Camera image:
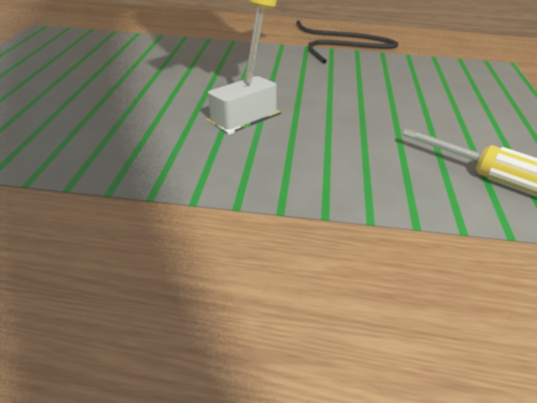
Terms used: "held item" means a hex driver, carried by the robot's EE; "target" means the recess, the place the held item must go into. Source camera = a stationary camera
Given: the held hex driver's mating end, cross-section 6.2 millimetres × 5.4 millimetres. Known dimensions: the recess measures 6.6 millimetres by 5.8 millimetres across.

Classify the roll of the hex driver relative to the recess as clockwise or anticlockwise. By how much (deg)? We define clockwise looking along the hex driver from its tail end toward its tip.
Can't tell exactly from this view: somewhere between 51.0° clockwise and 13.0° anticlockwise. I'd look again from closer, or from another side.
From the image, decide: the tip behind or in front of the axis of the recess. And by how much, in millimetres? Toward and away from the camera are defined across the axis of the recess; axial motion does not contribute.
Hard to tell from this view: somewhere between 2.0 mm behind and 13.0 mm behind. I'd look again from closer, or from another side.
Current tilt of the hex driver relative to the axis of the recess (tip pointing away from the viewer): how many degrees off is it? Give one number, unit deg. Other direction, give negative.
-8.3
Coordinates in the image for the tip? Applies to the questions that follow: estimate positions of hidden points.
(248, 82)
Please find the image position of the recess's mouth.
(246, 85)
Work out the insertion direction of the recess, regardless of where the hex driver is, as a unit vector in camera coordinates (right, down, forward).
[0.01, 0.81, 0.59]
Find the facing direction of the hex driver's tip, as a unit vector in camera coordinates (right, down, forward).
[-0.18, 0.87, 0.45]
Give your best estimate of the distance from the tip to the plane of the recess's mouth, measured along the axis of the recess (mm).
0.7 mm
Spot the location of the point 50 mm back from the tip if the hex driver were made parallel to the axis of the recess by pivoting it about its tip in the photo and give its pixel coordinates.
(246, 21)
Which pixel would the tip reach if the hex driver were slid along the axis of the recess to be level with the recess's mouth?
(248, 83)
